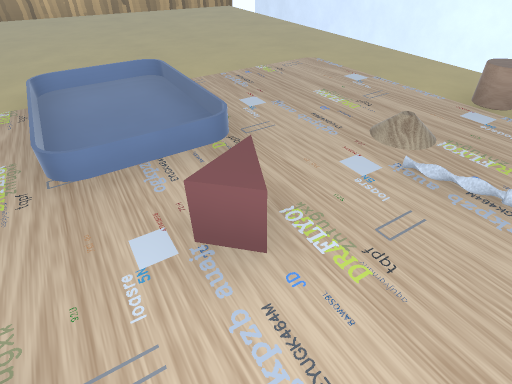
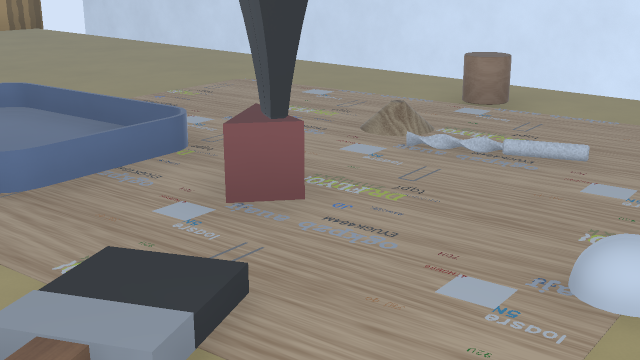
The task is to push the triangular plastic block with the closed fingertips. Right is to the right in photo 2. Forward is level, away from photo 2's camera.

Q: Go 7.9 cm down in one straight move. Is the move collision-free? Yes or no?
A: No
